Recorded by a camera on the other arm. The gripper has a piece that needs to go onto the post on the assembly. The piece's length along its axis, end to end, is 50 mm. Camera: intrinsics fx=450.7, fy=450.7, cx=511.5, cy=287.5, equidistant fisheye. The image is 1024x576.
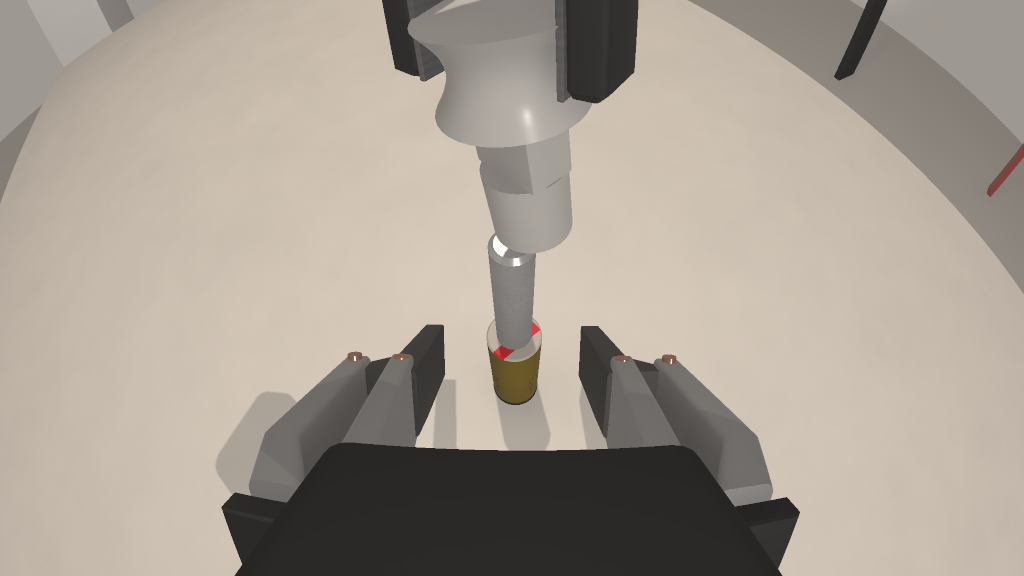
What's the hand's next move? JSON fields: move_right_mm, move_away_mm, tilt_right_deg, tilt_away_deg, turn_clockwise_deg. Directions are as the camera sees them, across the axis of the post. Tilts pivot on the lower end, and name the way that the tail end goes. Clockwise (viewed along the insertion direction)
{"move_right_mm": -5.0, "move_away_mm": 2.4, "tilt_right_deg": 7, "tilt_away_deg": -4, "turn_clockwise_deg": 0}
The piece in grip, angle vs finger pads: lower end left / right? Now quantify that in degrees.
0 deg
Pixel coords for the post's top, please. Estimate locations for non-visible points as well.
(511, 242)
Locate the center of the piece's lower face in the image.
(533, 223)
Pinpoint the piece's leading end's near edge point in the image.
(533, 254)
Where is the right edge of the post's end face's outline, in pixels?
(530, 243)
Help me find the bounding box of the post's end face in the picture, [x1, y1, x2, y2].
[492, 228, 530, 258]
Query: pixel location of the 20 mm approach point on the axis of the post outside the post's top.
(510, 186)
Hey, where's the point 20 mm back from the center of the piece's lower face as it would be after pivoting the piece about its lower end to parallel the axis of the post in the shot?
(535, 157)
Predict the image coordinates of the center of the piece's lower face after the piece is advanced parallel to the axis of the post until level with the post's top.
(532, 251)
